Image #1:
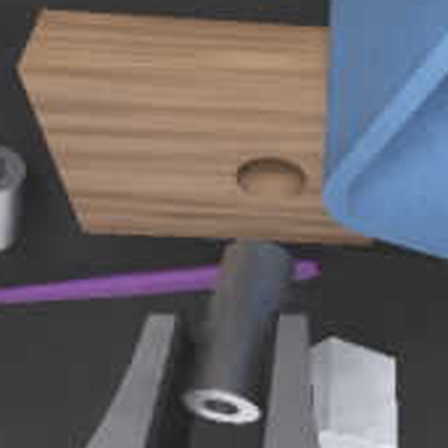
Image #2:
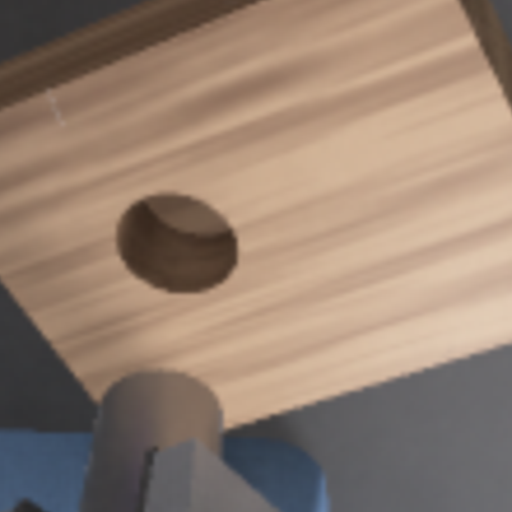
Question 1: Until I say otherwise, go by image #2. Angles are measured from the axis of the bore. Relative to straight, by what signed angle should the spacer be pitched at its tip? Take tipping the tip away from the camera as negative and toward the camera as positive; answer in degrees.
+5°

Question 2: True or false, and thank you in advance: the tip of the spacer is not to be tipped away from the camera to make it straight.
True

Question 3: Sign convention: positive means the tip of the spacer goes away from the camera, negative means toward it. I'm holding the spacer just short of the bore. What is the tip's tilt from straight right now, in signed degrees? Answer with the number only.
5

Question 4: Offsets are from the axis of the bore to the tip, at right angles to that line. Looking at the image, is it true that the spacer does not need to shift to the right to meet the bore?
Yes

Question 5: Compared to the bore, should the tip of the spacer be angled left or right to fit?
Right.

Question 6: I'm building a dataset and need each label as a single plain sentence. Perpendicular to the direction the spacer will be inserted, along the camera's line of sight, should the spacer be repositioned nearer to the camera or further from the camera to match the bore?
It should be repositioned nearer to the camera.
